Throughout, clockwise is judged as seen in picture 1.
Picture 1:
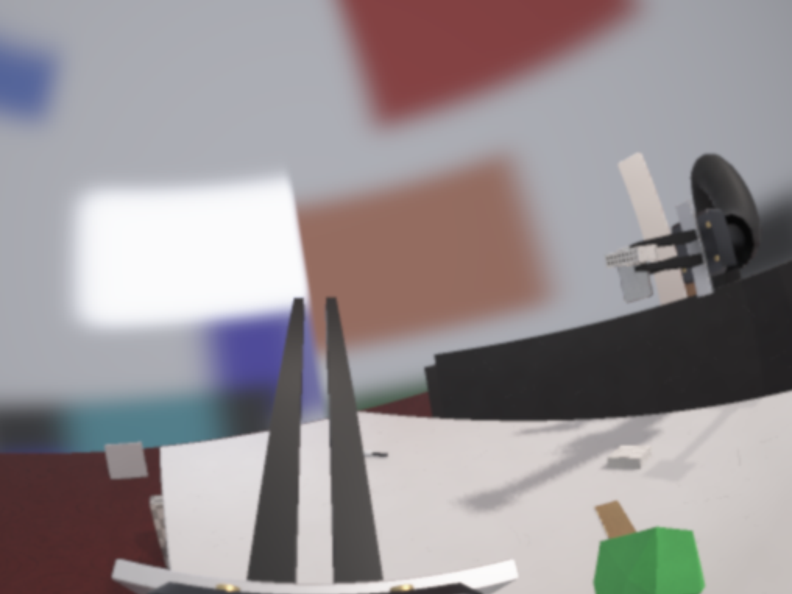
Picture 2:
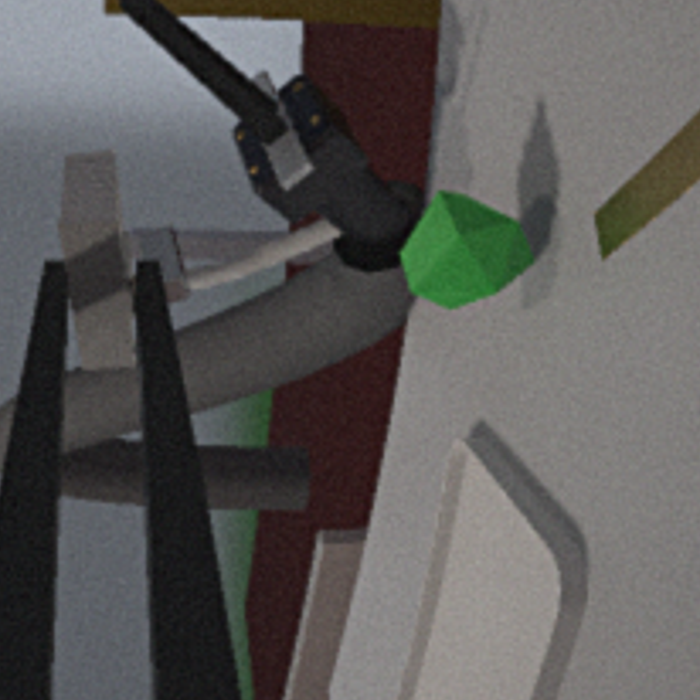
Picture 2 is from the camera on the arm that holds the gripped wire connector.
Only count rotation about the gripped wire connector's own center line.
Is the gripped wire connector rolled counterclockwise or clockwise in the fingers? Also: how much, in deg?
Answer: 6° clockwise

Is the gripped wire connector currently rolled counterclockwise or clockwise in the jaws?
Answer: Clockwise
